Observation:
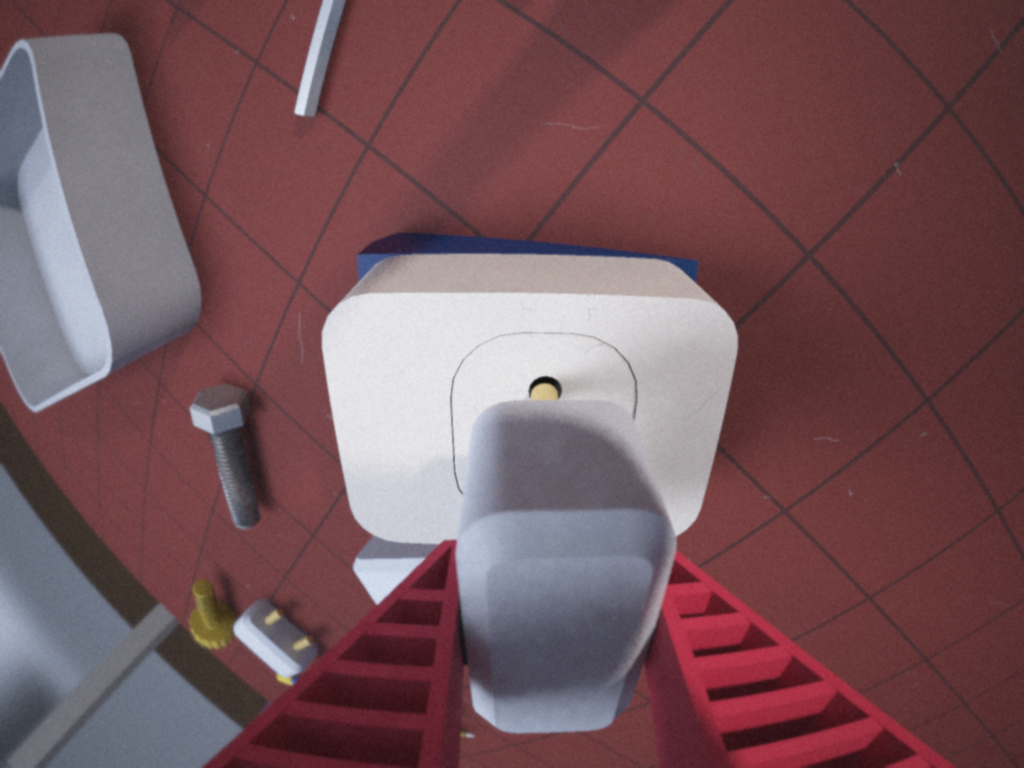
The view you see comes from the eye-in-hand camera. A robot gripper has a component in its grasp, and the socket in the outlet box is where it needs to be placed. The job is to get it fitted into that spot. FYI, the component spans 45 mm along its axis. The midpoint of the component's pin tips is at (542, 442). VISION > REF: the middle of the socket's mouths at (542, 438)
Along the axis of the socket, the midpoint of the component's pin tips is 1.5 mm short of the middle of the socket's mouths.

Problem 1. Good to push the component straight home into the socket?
Yes. It's lined up and straight, so slide it straight in.
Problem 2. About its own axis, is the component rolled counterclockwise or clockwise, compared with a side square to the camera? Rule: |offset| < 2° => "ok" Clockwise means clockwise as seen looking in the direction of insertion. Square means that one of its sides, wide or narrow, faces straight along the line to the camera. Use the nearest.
clockwise
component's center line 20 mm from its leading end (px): (549, 518)
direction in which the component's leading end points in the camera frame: [-0.01, -0.46, 0.89]
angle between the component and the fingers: 0°
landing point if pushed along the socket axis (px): (542, 437)
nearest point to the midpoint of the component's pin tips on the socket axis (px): (543, 443)
